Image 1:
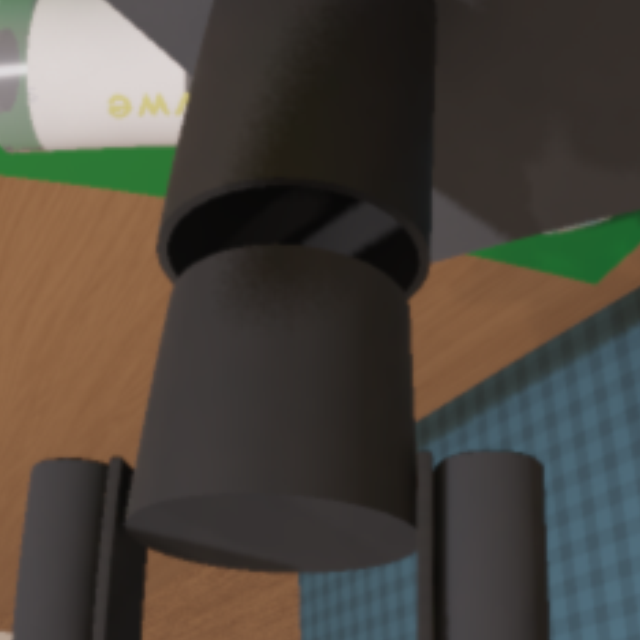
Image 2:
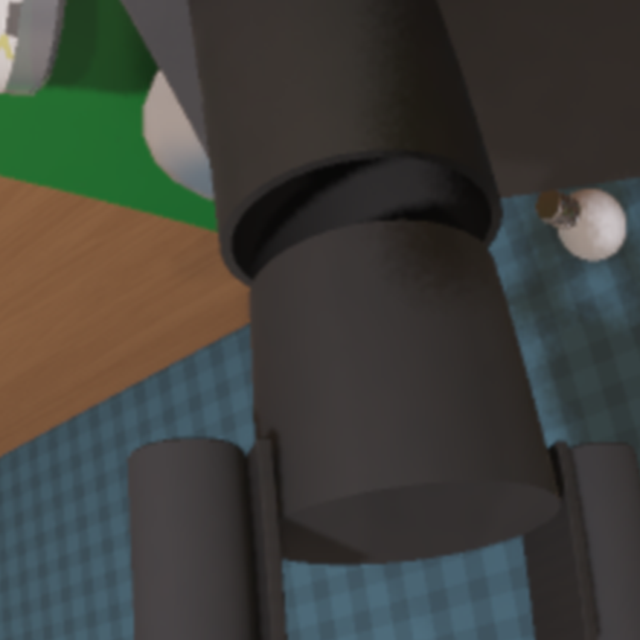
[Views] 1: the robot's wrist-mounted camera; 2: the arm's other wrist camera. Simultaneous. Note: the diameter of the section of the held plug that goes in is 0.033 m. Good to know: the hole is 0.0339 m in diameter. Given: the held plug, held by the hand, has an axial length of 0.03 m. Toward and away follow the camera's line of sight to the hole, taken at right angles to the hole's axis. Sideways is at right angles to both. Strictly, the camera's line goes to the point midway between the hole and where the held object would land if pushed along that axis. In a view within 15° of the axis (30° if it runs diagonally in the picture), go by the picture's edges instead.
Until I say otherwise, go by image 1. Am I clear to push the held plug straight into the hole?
Yes. It's lined up and straight, so slide it straight in.
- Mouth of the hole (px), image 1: (292, 262)
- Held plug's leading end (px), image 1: (289, 312)
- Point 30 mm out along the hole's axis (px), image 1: (275, 475)
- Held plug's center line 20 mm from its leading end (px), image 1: (278, 456)
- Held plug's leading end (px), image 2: (373, 290)
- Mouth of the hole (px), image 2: (362, 237)
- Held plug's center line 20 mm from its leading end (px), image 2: (397, 442)
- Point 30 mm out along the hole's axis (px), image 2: (399, 462)
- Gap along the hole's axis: 7.5 mm
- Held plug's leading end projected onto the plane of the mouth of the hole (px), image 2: (363, 238)
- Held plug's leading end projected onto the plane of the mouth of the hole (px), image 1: (294, 263)
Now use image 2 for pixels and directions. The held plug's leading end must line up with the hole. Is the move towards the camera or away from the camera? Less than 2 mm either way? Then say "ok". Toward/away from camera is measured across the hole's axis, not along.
ok
